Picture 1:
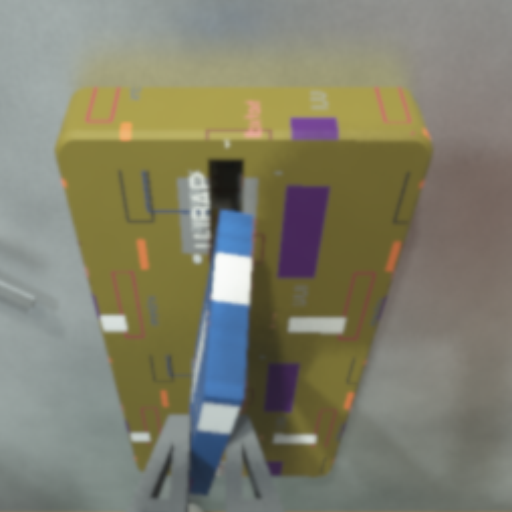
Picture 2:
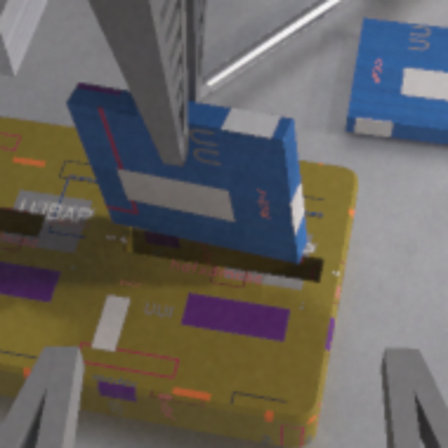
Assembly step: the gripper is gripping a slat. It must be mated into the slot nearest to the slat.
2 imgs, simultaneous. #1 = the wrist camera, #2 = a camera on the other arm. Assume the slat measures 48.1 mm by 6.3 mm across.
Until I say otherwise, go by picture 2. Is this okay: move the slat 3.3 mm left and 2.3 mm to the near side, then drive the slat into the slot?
Not yet. That move goes the wrong way. Tilt the slat's back end 6° right and 5° to the near side, pivoting on its leading end. Twist it 8° counterclockwise, as seen from its back end. Shift the slat 3.3 mm right and 2.3 mm to the near side. Then push it straight in.

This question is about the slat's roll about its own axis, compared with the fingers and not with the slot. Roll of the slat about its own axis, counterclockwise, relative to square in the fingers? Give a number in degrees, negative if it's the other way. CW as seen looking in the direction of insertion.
-8
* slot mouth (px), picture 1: (226, 258)
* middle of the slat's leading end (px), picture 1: (219, 291)
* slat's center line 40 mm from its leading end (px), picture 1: (206, 455)
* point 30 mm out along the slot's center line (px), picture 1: (224, 361)
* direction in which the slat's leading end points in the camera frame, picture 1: [0.07, -0.88, 0.47]
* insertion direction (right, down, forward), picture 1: [0.02, -0.82, 0.57]
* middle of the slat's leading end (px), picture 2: (207, 232)
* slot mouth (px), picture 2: (223, 254)
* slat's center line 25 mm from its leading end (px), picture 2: (189, 160)
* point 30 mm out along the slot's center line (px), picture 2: (217, 178)
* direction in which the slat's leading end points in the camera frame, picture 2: [0.12, 0.54, 0.84]
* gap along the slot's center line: 6.6 mm
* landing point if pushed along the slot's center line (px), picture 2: (209, 248)
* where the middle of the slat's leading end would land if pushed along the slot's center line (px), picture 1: (220, 271)
